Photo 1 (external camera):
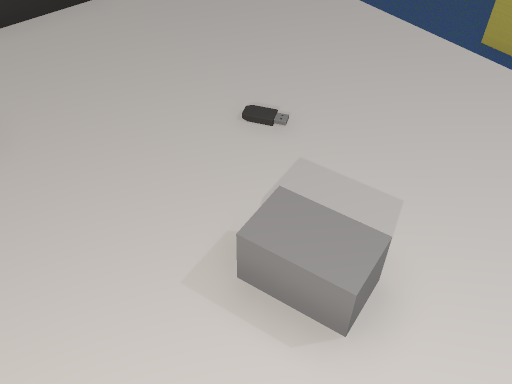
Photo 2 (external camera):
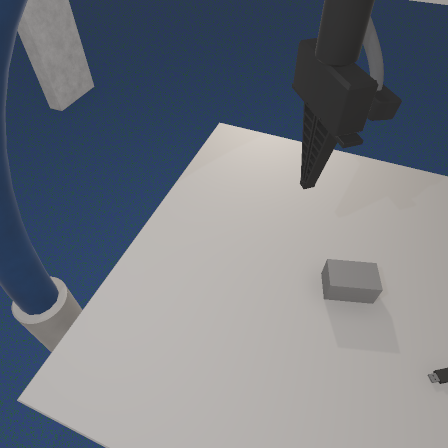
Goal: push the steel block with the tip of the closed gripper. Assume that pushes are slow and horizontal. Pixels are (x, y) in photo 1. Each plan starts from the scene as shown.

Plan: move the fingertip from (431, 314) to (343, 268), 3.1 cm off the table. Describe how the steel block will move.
It slides along with almost no turn.

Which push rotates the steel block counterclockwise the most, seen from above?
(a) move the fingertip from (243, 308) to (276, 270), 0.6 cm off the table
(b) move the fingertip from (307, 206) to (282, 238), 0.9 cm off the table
(b)

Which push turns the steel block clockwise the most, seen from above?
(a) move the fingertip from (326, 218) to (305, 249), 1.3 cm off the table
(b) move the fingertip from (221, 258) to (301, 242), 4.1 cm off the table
(b)
